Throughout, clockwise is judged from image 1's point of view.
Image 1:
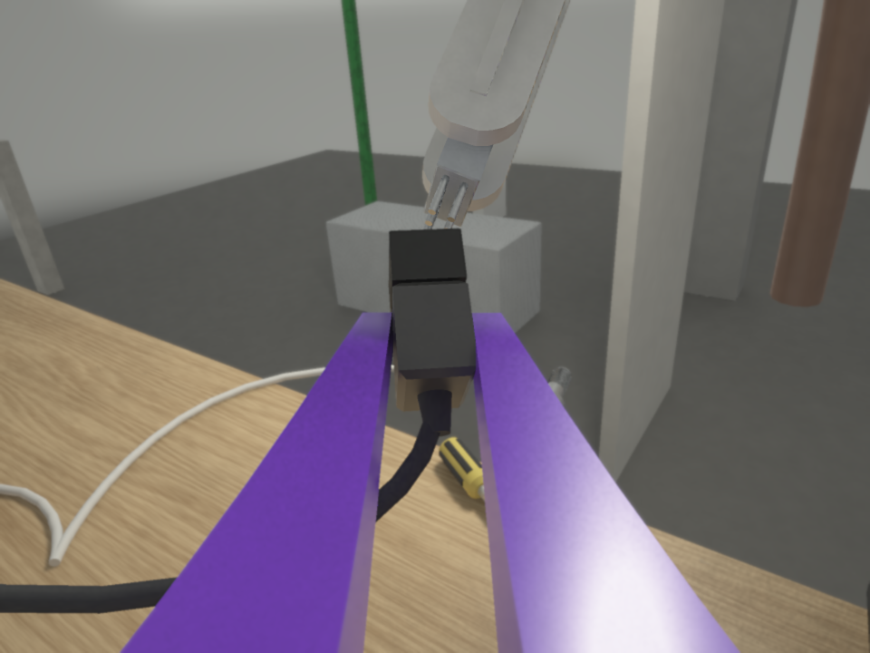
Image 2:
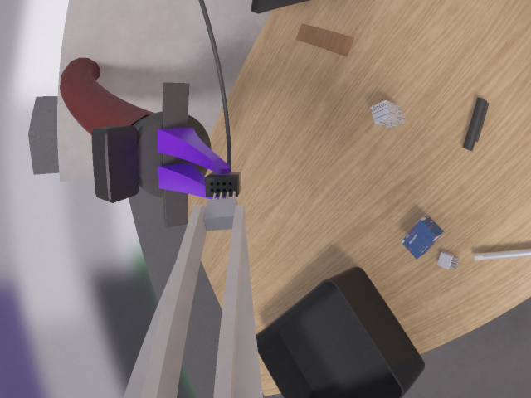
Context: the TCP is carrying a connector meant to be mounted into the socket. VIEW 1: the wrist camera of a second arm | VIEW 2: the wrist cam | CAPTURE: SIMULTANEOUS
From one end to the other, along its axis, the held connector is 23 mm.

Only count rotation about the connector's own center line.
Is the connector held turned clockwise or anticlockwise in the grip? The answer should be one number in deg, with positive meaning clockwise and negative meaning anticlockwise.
6

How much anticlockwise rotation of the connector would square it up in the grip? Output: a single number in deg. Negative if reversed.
6
